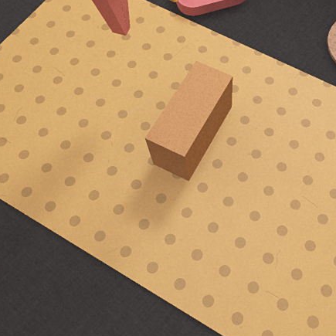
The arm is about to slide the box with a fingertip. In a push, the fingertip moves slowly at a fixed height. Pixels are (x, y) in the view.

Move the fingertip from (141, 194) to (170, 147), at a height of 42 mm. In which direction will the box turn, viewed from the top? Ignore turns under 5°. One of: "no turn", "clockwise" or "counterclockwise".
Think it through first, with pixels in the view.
In the view, it goes mostly up.
The center of mass is at (192, 121). Projected to the push's height, it's at (191, 114).
The push's line passes through the center of mass.
Pushing up, through the center of mass, slides it with almost no turn.
Answer: no turn
